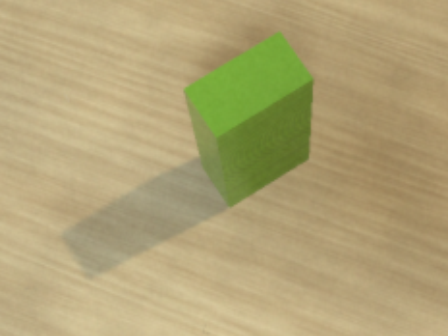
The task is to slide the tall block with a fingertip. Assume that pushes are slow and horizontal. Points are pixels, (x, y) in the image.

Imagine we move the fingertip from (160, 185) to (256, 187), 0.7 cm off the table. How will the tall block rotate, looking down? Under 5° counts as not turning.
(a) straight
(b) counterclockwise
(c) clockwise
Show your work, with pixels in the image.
In the image, it goes mostly right.
The center of mass is at (252, 127). Projected to the push's height, it's at (255, 158).
The push's line passes below the center of mass.
Pushing right, below the center of mass, turns it counterclockwise.
Answer: b
